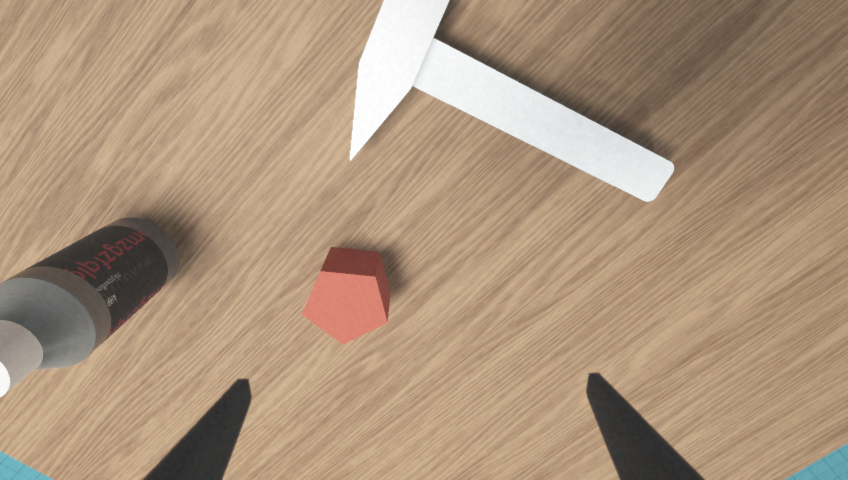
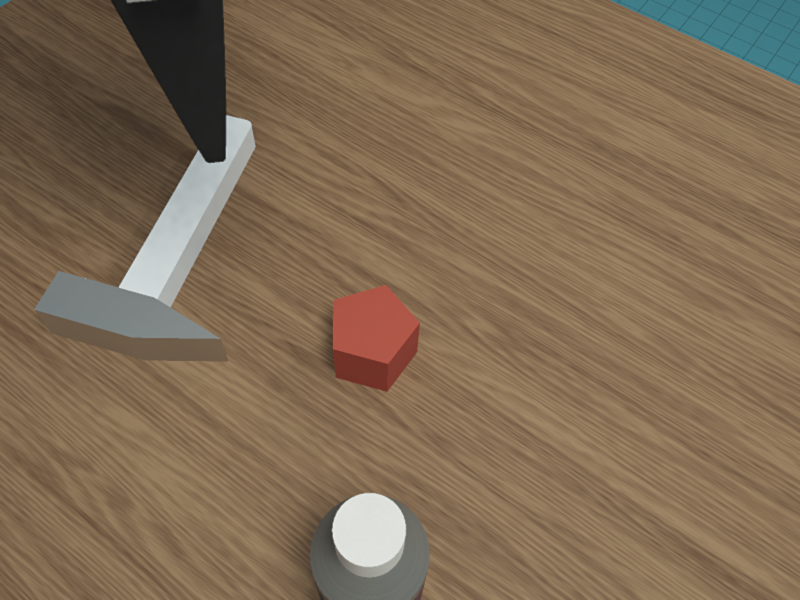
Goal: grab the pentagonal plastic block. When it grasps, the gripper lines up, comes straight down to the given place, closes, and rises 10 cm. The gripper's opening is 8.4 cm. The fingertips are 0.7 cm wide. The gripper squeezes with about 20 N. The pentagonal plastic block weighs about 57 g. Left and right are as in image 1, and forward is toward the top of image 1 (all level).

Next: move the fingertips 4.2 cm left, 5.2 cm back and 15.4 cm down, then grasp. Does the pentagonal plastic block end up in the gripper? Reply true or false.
true

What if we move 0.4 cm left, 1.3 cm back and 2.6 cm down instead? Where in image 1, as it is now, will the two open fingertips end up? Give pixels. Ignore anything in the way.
[271, 364] and [539, 360]
